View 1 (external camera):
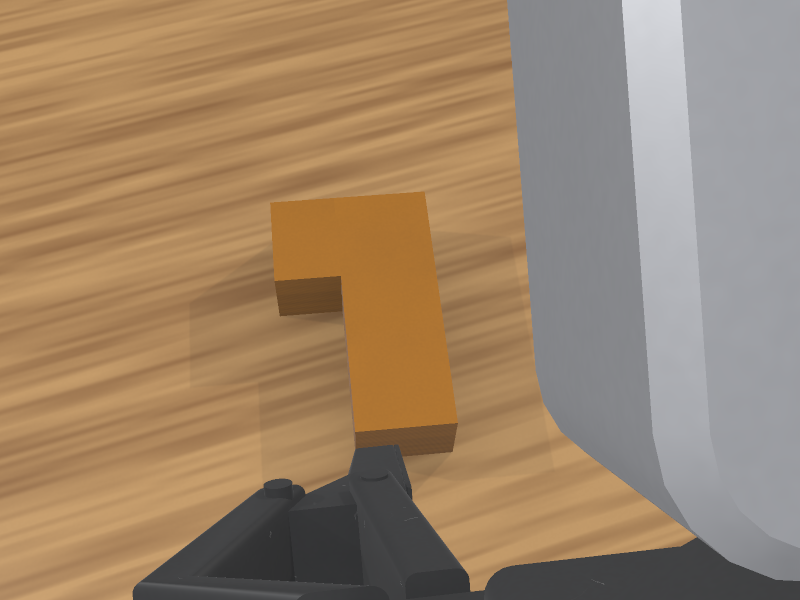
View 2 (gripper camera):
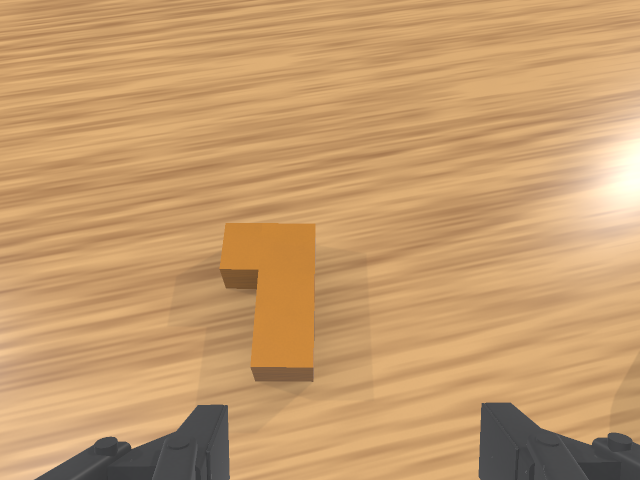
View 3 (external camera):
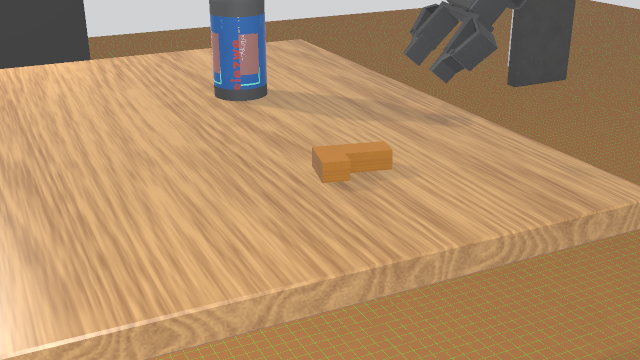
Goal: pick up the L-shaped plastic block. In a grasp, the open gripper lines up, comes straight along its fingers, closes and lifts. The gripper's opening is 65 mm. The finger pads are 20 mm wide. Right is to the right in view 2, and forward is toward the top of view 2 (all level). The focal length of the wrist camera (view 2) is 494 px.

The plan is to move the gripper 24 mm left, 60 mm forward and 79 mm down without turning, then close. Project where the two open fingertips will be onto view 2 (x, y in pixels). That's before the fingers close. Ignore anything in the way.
(216, 337) and (358, 336)

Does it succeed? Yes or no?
Yes
